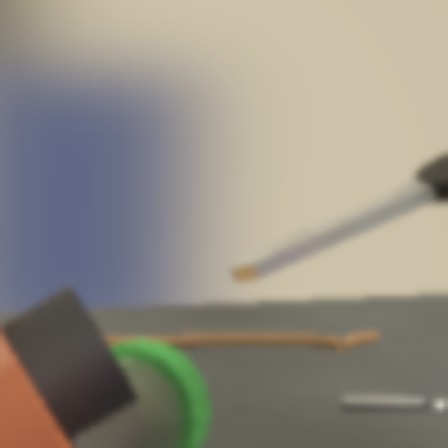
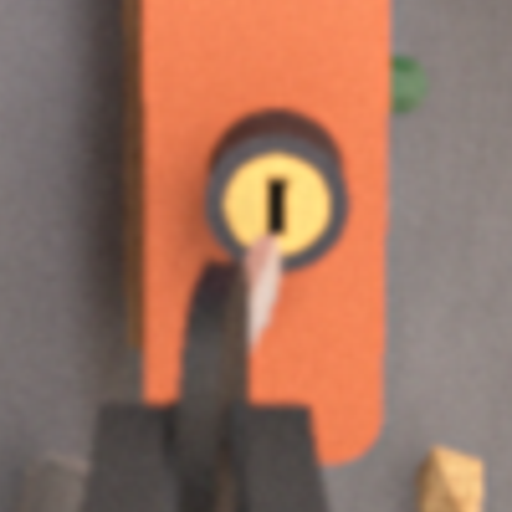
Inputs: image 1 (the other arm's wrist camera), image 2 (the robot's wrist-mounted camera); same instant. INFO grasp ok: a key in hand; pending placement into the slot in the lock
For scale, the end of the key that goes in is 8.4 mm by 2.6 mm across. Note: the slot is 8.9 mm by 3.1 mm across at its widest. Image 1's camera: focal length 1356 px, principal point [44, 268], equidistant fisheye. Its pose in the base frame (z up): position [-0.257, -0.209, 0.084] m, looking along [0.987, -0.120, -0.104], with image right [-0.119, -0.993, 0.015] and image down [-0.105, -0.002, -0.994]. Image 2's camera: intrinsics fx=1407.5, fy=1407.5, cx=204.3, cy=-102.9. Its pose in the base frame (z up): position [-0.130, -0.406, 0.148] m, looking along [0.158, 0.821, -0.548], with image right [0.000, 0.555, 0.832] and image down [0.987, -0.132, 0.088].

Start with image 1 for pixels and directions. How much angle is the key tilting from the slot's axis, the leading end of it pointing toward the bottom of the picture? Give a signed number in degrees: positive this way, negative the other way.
-8

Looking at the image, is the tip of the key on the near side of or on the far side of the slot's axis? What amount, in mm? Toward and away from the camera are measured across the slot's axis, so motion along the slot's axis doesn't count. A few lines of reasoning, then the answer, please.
Image 1: leading end at [233, 274], slot at [103, 342]
Image 2: leading end at [268, 262], slot at [277, 205]
Let g be the gap along the axis, d the offset away from image 1's camera, and s the offset downward in image 1
s ≈ 1.5 mm
In image 1 it looks 22.5 mm out along the axis: 1.0 g - 0.06 d = 22.5
In image 2 it looks 7.0 mm out along the axis: 0.37 g + 0.9 d - 0.23 s = 7.0
Solving: g = 22.4 mm, d = -1.1 mm
Answer: Near side, 1.1 mm

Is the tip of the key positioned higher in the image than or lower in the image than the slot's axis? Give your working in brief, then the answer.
Leading end at [233, 274], slot at [103, 342]
Gap along the axis ≈ 22.4 mm
Pushed straight in, it lands at [108, 350]
Its miss has a component of 9.7 px toward the bottom of the picture
Scale that way ≈ 6.56 px/mm
Offset = 9.7 / 6.56 = 1.5 mm
Answer: Lower

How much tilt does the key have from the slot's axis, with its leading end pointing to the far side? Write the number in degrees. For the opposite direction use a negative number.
6
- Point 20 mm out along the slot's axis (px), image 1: [214, 275]
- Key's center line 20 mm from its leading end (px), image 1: [350, 223]
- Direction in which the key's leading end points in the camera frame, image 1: [-0.92, 0.40, 0.06]
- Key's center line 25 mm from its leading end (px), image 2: [243, 328]
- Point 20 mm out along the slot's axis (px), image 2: [278, 263]
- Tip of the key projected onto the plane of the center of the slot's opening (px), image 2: [268, 196]

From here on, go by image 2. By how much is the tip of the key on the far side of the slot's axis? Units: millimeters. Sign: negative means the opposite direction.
-1.3

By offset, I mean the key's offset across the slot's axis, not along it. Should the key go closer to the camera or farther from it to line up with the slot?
Farther
